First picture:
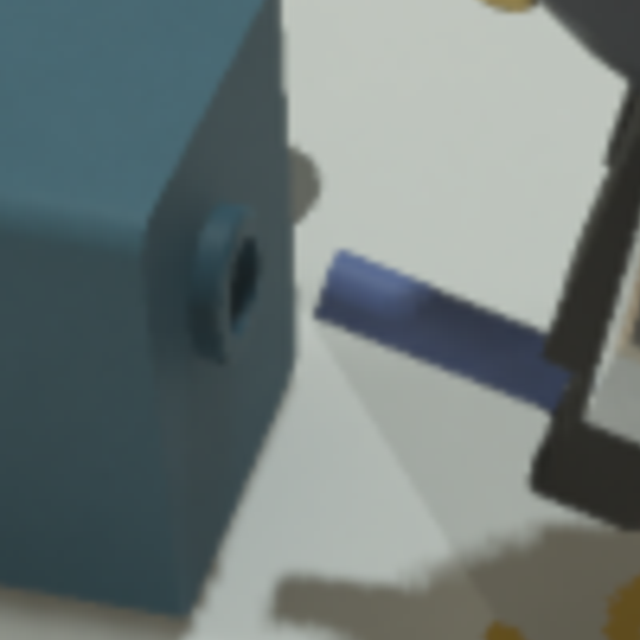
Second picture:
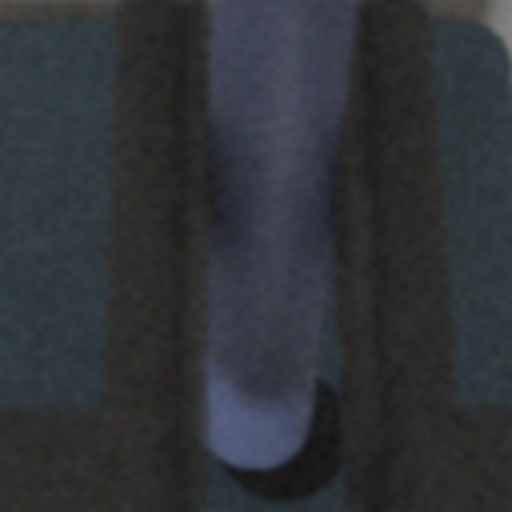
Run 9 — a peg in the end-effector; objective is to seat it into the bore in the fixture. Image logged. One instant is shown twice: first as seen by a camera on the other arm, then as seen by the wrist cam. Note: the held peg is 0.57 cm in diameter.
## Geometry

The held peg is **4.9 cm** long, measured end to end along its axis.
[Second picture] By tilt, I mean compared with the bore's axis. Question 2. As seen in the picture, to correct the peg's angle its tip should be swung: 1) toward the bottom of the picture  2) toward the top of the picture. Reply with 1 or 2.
2
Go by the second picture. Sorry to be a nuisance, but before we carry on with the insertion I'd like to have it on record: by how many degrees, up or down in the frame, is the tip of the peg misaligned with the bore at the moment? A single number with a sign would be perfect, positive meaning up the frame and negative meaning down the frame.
-15°
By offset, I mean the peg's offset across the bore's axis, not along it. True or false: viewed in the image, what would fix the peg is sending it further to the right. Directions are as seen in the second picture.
True
